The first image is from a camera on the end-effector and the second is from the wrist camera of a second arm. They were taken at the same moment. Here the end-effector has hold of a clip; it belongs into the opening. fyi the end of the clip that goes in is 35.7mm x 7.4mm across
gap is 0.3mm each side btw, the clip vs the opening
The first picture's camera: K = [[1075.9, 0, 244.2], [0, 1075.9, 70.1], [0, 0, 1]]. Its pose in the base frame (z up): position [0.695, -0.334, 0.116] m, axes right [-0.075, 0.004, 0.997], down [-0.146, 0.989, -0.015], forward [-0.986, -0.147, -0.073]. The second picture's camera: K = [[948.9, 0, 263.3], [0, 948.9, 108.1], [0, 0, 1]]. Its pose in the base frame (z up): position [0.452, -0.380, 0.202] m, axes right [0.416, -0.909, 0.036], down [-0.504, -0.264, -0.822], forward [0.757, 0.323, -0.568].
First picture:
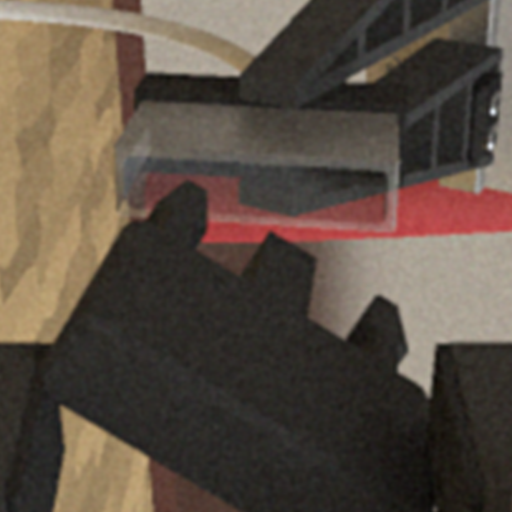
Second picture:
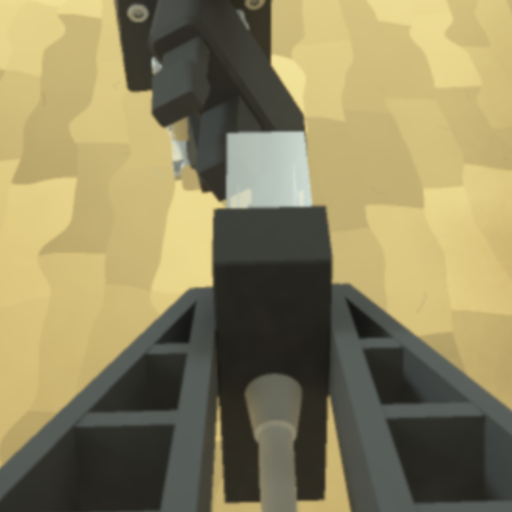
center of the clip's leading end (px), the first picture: [279, 264]
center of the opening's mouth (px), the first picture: [253, 189]
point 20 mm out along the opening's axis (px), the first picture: [234, 258]
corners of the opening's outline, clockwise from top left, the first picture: [122, 155], [389, 170], [386, 224], [124, 208]
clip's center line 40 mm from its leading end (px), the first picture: [234, 453]
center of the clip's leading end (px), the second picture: [227, 178]
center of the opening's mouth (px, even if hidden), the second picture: [267, 241]
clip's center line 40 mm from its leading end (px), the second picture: [235, 58]
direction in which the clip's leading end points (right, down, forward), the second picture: [-0.01, 0.51, -0.86]
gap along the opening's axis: 9.7 mm
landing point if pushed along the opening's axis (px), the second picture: [226, 217]
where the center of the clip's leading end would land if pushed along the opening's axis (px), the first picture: [285, 230]
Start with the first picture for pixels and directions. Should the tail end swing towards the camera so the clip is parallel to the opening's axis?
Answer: no
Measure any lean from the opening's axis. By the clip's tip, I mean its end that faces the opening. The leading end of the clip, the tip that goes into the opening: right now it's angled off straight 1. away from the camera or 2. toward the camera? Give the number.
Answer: 1
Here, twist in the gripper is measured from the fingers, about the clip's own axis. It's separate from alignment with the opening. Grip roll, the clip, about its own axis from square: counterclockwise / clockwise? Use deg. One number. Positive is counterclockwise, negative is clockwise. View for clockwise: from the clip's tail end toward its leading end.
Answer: -30.4
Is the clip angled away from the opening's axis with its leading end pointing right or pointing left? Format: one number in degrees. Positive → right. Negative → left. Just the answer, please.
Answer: 1.1
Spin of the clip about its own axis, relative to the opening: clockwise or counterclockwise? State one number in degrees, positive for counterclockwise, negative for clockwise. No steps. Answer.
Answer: -29.5
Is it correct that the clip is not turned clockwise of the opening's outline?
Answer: No
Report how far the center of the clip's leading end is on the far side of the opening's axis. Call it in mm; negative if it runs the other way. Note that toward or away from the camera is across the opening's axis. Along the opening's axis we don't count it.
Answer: 4.9
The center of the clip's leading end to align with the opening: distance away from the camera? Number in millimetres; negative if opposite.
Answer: -4.9
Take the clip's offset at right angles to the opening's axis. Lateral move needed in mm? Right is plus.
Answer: -5.6 mm
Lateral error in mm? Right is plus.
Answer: 5.6 mm
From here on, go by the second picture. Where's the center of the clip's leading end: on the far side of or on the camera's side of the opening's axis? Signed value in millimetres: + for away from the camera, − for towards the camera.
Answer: -4.5
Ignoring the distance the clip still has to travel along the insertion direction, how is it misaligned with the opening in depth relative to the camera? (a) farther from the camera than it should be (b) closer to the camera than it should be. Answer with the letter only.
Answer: b
